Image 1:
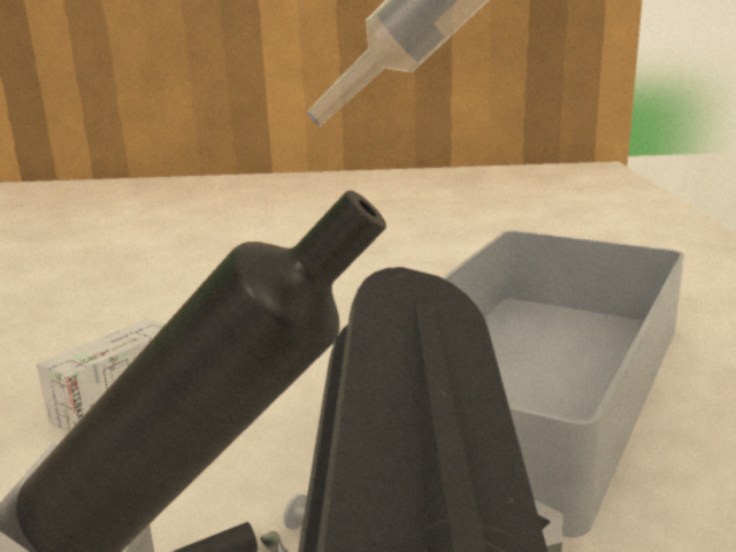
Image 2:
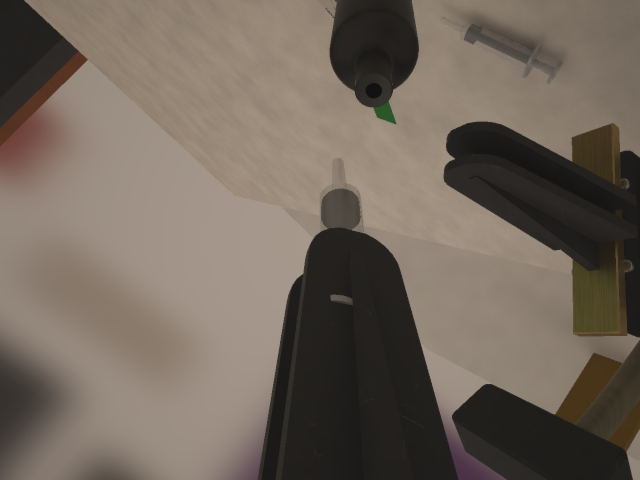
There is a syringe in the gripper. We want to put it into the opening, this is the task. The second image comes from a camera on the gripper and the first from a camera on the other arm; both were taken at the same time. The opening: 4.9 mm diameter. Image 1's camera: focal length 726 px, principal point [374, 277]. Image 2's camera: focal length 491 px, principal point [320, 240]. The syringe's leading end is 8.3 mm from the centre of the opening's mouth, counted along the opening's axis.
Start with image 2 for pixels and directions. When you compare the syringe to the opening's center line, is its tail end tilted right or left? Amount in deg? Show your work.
Leading end at [338, 162]
30 mm back along its center line: [341, 225]
If it were straight, that would be at [332, 227]
The difference has a component of 9.3 px right
At about 3.74 px/mm, that's 9.3 / 3.74 = 2.5 mm
Its tail end leans asin(2.5 / 30) = 5° that way, so its leading end points left
=> 5 degrees right

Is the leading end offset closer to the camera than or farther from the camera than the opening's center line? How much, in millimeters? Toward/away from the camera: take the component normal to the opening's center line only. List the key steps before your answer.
Image 2: leading end at [338, 162], opening at [373, 90]
Image 1: leading end at [313, 119], opening at [367, 208]
Let g be the gap along the axis, d the offset away from image 2's camera, and s the offset to the right in image 2
s ≈ -9.7 mm
In image 2 it looks 21.1 mm out along the axis: 0.45 g + 0.89 d + 0.06 s = 21.1
In image 1 it looks 4.9 mm out along the axis: 0.97 g - 0.22 d - 0.12 s = 4.9
Solving: g = 8.4 mm, d = 20.1 mm
=> 20.1 mm farther

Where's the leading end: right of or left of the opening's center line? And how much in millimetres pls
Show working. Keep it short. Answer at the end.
Leading end at [338, 162], opening at [373, 90]
Gap along the axis ≈ 8.3 mm
Pushed straight in, it lands at [339, 147]
Its miss has a component of 31.4 px left
Scale that way ≈ 3.24 px/mm
Offset = 31.4 / 3.24 = 9.7 mm
=> 9.7 mm left

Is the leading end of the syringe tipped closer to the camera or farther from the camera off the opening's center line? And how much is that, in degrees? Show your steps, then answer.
Leading end at [338, 162]
30 mm back along its center line: [341, 225]
If it were straight, that would be at [332, 227]
The difference has a component of 2.4 px closer to the camera
At about 2.77 px/mm, that's 2.4 / 2.77 = 0.9 mm
Its tail end leans asin(0.9 / 30) = 2° that way, so its leading end points farther from the camera
=> 2 degrees farther
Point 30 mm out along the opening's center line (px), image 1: [472, 98]
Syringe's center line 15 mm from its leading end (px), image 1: [373, 61]
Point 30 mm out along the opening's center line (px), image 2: [373, 147]
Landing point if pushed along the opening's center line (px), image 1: [284, 152]
